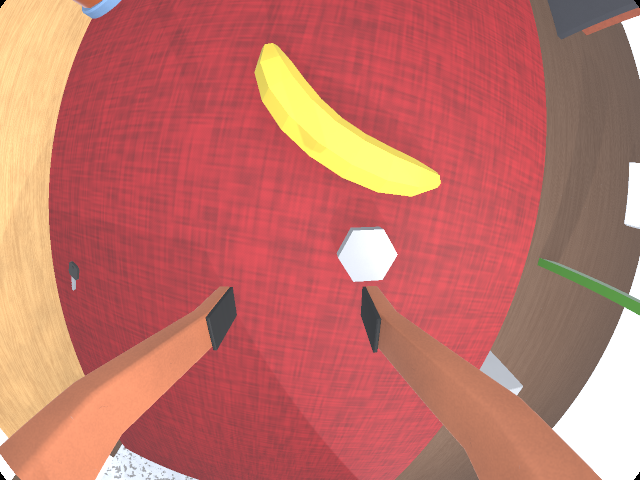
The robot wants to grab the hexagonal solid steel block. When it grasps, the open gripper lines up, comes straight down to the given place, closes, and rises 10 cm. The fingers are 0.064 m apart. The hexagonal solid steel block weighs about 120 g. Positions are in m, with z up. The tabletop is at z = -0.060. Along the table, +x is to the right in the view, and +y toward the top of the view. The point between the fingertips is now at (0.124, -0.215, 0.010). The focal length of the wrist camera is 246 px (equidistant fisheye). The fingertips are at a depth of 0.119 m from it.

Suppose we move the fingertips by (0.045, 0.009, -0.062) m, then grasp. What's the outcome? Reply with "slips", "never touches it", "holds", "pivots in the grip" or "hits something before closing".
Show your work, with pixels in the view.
Open fingertips: (321, 252) and (405, 250)
Their height above the table: 0.008 m
Way in: clear.
The fingers overlap it by 0.005 m from their tips.
Width at the pads: 0.043 m
Once gripped, the pads press on it head-on.
Weight: about 120 g
Center of mass: (366, 253), 0.002 m horizontally from the middle of where it's gripped
The pads can hold that.
Answer: holds

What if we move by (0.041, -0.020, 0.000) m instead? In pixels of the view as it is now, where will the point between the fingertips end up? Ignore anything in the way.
(374, 333)

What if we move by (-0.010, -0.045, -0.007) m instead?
(284, 361)

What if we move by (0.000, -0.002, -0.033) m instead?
(300, 282)
